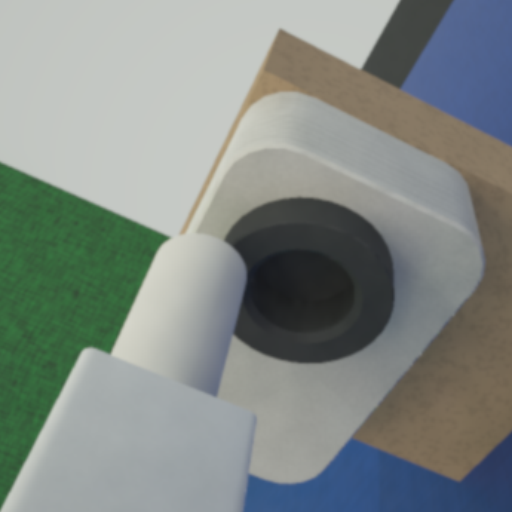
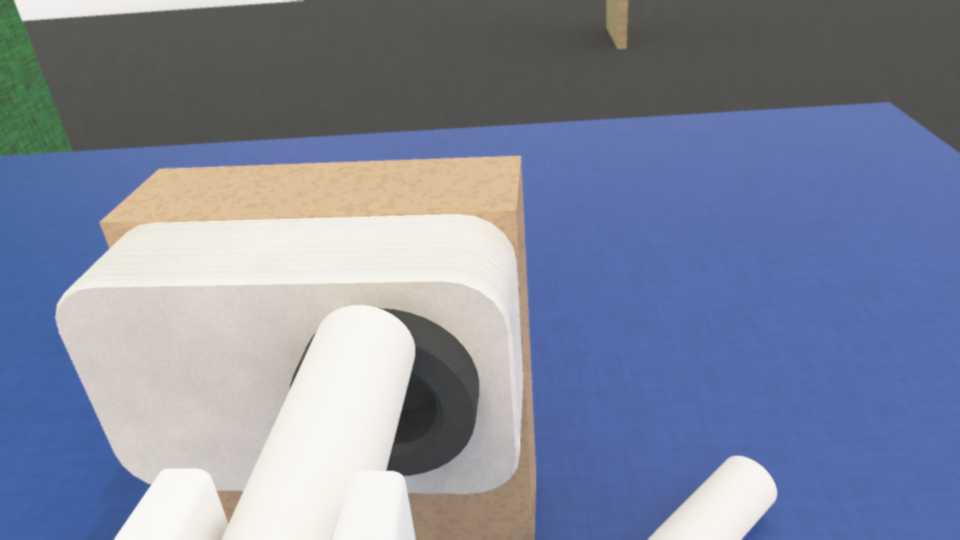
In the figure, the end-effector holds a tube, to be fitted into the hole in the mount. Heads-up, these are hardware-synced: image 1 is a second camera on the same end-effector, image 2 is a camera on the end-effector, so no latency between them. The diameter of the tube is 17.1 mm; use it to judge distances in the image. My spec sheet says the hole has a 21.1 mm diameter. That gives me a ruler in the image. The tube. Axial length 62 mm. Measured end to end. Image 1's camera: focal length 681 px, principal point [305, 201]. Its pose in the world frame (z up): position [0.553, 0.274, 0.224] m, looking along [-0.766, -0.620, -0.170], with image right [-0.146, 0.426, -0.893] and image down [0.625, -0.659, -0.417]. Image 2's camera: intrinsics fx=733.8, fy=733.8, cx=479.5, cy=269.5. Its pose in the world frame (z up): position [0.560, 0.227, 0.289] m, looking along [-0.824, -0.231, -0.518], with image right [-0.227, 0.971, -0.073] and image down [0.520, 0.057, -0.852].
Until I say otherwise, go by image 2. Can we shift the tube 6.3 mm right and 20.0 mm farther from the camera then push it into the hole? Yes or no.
Yes. It's already straight, so go ahead.
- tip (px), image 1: [200, 271]
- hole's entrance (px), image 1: [301, 298]
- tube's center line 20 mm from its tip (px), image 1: [173, 348]
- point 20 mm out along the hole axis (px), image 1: [291, 372]
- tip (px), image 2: [365, 346]
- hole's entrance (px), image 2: [381, 411]
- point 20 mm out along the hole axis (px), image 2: [358, 491]
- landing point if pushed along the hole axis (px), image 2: [373, 323]
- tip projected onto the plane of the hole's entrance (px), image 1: [208, 249]
